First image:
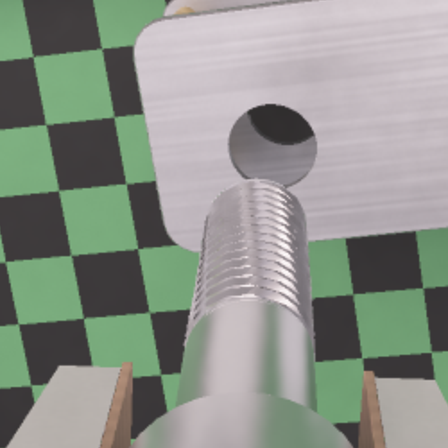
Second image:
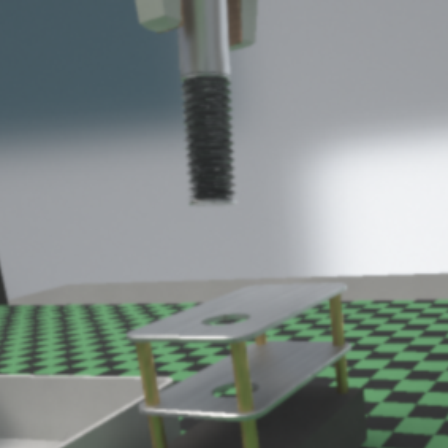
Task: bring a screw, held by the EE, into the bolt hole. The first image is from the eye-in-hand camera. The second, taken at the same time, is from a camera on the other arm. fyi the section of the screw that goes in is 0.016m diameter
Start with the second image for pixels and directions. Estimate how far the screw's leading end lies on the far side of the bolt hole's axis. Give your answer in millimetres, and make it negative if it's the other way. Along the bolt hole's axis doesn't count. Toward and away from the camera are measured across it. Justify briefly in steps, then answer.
The second image: leading end at x=212, y=204, bolt hole at x=226, y=319
The first image: leading end at x=256, y=224, bolt hole at x=272, y=147
Let g be the gap along the axis, d the offset away from the second image's camera, and s the offset to the right in the second image
s ≈ 0.5 mm
In the second image it looks 37.0 mm out along the axis: 0.98 g + 0.19 d = 37.0
In the first image it looks 12.0 mm out along the axis: 0.36 g - 0.8 d + 0.48 s = 12.0
Solving: g = 37.3 mm, d = 2.1 mm
Answer: 2.1

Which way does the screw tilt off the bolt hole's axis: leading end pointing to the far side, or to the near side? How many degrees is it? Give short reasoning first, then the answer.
If it were straight, the screw would be seen about 88° from end-on
It's seen about 93° from end-on
Its tail end leans 93 - 88 = 5° to the far side, so its leading end points to the near side
Answer: 5° to the near side

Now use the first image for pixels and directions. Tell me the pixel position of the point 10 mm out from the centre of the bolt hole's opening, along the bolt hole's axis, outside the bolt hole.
x=266, y=166

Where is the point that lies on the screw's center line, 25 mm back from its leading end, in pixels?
x=251, y=304

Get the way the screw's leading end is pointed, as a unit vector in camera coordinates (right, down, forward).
[-0.02, -0.19, 0.98]

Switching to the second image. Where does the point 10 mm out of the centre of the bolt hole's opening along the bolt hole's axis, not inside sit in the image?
x=222, y=289

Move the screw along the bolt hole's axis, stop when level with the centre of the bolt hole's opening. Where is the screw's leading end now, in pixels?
x=227, y=318

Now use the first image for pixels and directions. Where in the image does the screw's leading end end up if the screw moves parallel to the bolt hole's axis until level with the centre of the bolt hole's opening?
x=282, y=142
